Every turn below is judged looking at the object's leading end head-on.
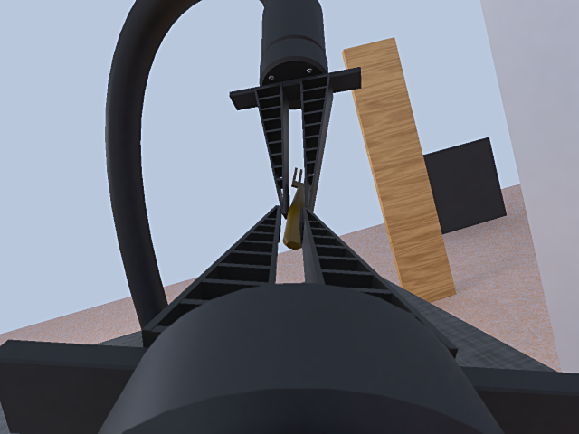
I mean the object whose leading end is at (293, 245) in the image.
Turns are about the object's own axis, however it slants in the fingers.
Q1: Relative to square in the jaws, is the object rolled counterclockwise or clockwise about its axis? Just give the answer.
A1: clockwise
